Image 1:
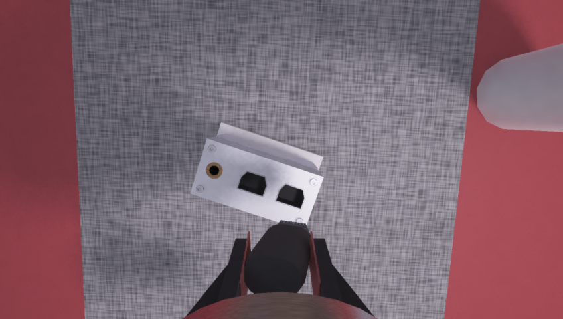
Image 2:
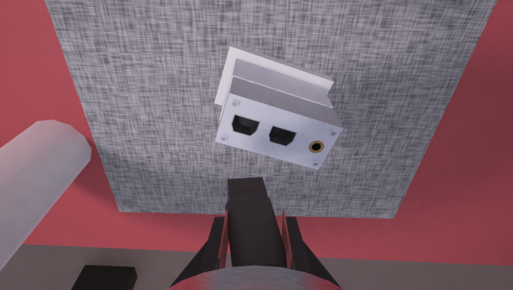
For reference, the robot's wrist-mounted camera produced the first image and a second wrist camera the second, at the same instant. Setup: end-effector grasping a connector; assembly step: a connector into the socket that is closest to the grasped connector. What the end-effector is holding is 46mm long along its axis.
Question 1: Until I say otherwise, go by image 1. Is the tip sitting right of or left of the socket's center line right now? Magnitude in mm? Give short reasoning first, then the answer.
Tip at (291, 234), socket at (291, 196)
Gap along the axis ≈ 64.9 mm
Pushed straight in, it lands at (288, 199)
Its miss has a component of 3.0 px left
Scale that way ≈ 1.44 px/mm
Offset = 3.0 / 1.44 = 2.1 mm
So: left, 2.1 mm
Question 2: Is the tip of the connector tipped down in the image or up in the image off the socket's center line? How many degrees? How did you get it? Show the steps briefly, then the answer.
Tip at (291, 234)
30 mm back along its center line: (280, 258)
If it were straight, that would be at (294, 263)
The difference has a component of 4.2 px up in the image
At about 2.49 px/mm, that's 4.2 / 2.49 = 1.7 mm
Its rear end leans asin(1.7 / 30) = 3° that way, so its tip points down in the image
So: down, 3 degrees
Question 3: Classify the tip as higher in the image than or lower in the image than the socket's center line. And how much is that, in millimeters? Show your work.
Tip at (291, 234), socket at (291, 196)
Gap along the axis ≈ 64.9 mm
Pushed straight in, it lands at (288, 199)
Its miss has a component of 3.3 px down in the image
Scale that way ≈ 1.41 px/mm
Offset = 3.3 / 1.41 = 2.3 mm
So: lower, 2.3 mm
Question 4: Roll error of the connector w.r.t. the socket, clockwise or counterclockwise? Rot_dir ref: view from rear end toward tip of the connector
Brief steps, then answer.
Across its tip, its midline runs from (274, 231) to (310, 236)
Matched to the socket, that would run from (275, 227) to (309, 240)
So it's rolled about 14° counterclockwise
So: counterclockwise
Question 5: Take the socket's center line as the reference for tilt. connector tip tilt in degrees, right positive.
10
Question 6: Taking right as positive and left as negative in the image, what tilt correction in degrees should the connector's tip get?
-10°
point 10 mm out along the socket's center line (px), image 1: (292, 199)
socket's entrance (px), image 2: (244, 126)
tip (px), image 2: (244, 186)
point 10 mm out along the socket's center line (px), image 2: (244, 133)
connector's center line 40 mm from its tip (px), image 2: (259, 259)
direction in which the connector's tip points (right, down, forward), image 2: [-0.18, -0.60, 0.78]
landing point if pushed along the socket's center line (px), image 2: (247, 123)
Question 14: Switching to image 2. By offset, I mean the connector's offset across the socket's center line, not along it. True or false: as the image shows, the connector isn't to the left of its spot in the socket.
True
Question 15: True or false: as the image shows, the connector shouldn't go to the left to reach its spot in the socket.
False
